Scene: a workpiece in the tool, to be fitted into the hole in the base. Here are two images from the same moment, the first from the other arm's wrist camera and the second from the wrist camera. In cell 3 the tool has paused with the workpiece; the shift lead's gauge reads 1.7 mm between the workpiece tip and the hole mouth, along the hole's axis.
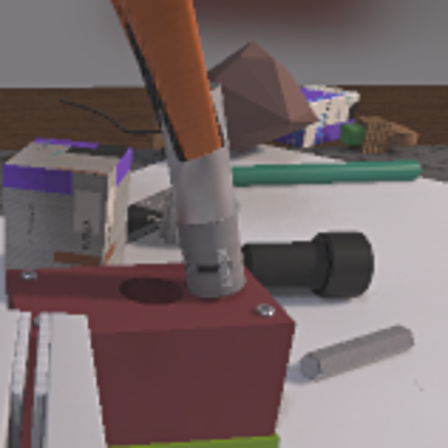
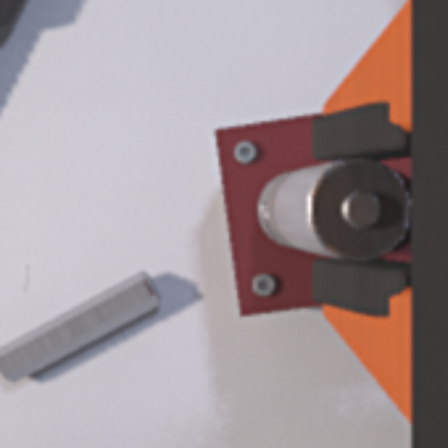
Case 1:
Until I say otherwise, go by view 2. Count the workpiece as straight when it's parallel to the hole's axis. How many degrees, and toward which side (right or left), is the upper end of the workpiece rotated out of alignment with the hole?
13.7° to the right
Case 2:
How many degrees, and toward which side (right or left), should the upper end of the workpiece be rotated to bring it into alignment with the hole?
13.7° to the left
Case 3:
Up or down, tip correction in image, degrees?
Down 2.2°
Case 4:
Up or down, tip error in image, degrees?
Up 2.2°
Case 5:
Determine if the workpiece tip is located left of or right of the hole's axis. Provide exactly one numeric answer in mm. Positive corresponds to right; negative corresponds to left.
-16.3
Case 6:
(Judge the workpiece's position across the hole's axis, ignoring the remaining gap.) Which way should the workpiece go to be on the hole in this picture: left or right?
right
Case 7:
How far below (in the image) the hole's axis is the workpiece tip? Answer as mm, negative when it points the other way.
-0.3
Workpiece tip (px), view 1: [216, 286]
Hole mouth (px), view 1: [151, 290]
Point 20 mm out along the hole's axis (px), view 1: [157, 217]
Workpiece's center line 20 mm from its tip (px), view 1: [205, 212]
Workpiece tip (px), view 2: [295, 209]
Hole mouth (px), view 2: [381, 210]
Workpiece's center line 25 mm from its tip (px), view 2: [322, 209]
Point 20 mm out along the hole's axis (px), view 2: [385, 206]
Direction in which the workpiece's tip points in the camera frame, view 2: [-0.12, 0.01, 0.99]
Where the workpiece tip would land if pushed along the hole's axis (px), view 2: [295, 209]
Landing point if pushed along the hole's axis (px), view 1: [215, 291]
